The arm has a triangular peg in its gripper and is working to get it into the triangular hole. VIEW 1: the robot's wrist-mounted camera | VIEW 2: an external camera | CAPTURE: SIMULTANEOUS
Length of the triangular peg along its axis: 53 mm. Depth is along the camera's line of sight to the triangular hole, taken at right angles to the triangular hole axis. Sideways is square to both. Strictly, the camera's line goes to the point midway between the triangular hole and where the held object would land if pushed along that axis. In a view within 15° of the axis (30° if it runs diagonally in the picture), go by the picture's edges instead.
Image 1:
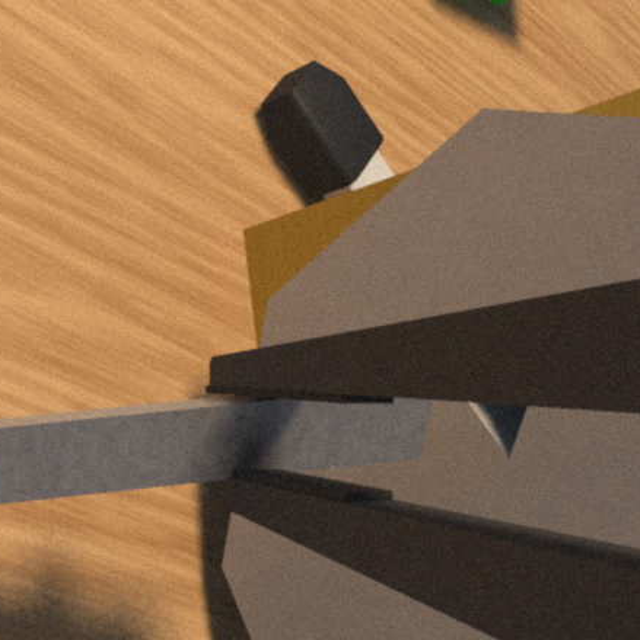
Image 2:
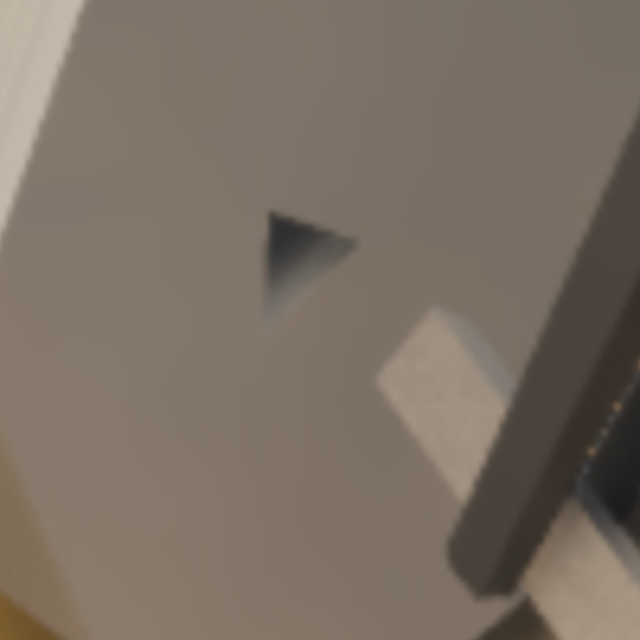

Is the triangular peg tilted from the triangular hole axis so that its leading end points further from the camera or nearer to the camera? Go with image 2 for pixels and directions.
nearer
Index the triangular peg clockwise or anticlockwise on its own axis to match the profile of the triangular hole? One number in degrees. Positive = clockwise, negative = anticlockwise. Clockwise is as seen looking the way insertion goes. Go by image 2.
-10
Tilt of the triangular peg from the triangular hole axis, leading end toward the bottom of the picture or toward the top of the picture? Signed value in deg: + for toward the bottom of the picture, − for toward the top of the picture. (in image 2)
-21
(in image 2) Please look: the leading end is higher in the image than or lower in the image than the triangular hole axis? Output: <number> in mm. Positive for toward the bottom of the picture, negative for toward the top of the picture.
-0.6
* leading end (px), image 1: x=416, y=407
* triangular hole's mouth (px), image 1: x=500, y=400
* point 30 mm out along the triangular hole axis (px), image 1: x=346, y=404
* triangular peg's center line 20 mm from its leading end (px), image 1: x=255, y=423
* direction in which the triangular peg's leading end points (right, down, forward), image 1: [0.99, -0.09, 0.13]
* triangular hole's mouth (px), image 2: x=297, y=263
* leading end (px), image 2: x=427, y=336
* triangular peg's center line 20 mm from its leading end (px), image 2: x=553, y=510
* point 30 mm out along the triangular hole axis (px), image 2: x=512, y=397
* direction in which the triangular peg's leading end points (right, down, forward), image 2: [-0.52, -0.78, 0.35]
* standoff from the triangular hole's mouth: 17.8 mm
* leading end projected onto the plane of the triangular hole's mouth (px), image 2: x=302, y=259
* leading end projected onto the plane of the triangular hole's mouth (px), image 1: x=502, y=404
